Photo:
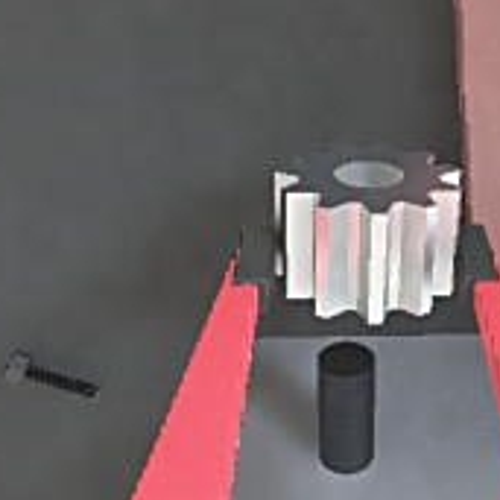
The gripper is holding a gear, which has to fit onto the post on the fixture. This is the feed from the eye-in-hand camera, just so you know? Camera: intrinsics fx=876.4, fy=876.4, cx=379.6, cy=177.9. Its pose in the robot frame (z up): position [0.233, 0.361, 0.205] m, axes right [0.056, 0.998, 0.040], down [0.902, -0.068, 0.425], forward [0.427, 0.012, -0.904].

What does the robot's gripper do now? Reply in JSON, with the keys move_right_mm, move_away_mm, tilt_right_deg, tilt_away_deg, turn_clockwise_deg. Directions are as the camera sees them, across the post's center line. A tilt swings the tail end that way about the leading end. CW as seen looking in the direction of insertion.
{"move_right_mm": -4.2, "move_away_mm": -1.3, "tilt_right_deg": -2, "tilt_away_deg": -2, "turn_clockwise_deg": 0}
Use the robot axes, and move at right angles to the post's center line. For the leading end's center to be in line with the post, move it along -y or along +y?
-y
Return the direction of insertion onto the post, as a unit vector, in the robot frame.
[1.00, -0.07, 0.00]
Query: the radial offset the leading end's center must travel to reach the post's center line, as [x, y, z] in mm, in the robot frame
[-0.3, -4.2, 1.2]
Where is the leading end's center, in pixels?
(365, 274)
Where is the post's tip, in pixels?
(346, 358)
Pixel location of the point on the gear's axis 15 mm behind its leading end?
(367, 210)
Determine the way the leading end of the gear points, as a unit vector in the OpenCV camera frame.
[-0.04, 0.92, 0.39]
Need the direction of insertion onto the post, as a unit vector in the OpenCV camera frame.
[-0.01, 0.91, 0.43]
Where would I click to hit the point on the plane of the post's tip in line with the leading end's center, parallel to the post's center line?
(365, 354)
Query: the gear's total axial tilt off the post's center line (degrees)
3
